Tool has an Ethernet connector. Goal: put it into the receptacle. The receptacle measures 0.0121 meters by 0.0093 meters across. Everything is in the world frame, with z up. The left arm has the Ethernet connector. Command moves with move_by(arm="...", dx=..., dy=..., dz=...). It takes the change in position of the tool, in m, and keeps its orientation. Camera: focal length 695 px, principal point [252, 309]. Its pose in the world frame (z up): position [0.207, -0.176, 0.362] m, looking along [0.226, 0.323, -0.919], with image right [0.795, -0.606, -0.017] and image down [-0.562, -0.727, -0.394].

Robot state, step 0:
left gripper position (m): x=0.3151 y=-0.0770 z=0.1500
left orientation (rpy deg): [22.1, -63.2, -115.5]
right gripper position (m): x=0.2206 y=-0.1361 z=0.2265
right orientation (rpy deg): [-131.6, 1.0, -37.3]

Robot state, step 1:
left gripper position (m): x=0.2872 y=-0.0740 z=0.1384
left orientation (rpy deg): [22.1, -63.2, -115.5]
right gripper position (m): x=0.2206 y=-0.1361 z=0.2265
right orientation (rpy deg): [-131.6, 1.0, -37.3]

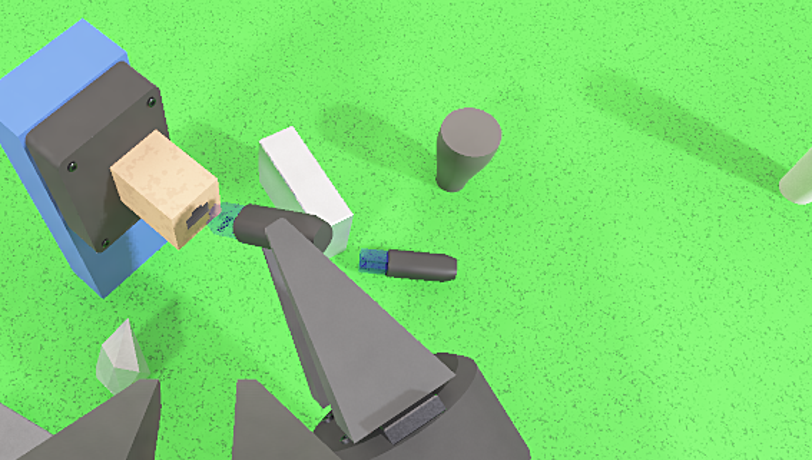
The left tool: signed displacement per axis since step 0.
x=-0.0279 y=0.0030 z=-0.0116
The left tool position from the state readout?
x=0.2872 y=-0.0740 z=0.1384
